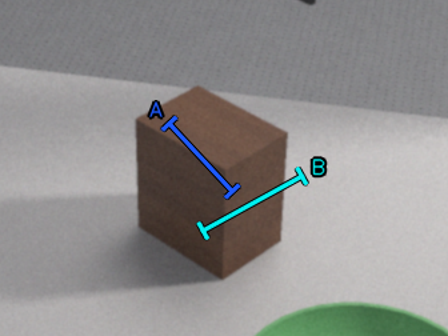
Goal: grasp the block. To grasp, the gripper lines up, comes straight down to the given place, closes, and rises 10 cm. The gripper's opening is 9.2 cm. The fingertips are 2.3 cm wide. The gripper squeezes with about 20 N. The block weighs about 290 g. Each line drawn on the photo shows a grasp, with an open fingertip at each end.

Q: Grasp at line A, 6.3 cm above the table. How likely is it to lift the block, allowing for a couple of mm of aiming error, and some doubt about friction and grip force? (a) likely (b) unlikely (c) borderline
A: b
